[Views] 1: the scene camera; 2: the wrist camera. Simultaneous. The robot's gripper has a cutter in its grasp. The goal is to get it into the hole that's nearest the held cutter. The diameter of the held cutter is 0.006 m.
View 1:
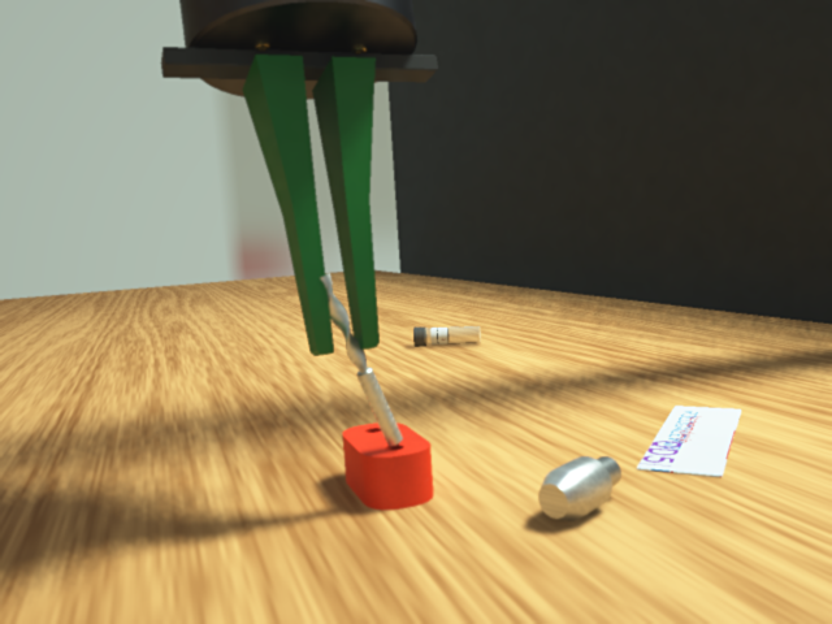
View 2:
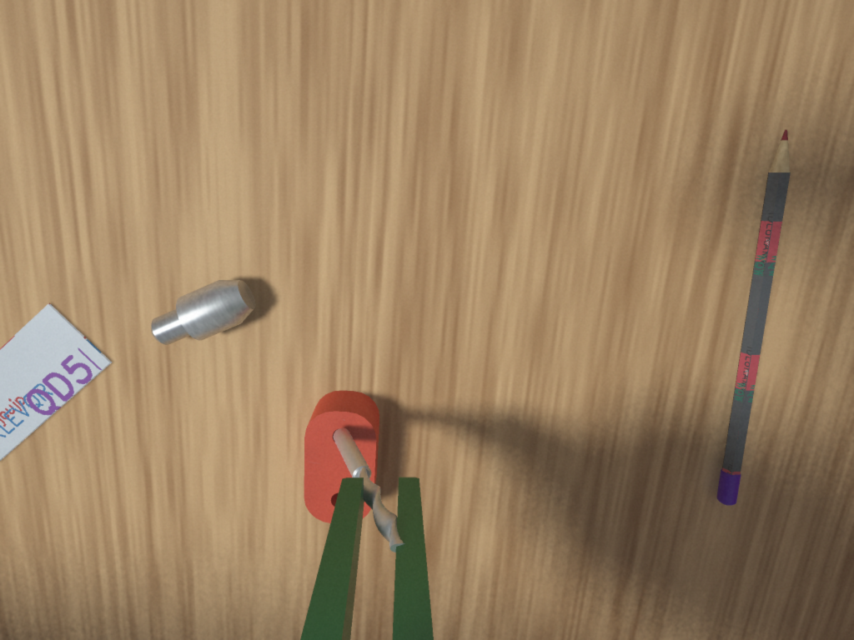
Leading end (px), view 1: (395, 442)
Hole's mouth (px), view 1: (394, 447)
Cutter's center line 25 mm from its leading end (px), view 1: (368, 382)
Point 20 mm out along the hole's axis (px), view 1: (390, 393)
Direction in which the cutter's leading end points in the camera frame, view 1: [0.37, 0.89, 0.26]
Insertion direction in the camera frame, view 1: [0.06, 0.99, 0.11]
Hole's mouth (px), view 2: (341, 437)
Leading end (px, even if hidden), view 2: (341, 435)
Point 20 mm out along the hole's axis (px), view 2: (333, 466)
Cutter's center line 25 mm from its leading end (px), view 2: (358, 468)
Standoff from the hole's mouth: 2.4 mm
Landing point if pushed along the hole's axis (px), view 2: (342, 431)
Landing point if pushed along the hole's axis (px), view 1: (396, 449)
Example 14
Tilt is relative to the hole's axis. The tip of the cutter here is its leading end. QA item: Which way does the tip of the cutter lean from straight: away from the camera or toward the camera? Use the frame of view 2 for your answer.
The tip leans 7° away from the camera.
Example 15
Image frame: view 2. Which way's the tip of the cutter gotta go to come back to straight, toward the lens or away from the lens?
Toward
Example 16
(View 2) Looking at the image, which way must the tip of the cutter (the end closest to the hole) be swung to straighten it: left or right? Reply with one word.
right
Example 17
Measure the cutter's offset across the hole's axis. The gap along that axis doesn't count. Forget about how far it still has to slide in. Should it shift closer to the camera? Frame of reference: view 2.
No
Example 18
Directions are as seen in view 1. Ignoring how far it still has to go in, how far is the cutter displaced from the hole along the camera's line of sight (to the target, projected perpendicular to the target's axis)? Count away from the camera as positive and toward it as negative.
-2.0 mm
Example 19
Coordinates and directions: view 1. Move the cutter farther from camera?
Yes
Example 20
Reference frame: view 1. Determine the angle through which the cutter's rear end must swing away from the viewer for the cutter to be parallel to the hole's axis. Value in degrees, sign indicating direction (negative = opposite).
8
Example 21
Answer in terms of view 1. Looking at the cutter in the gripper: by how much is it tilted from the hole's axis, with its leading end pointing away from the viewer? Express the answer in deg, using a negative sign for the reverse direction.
8
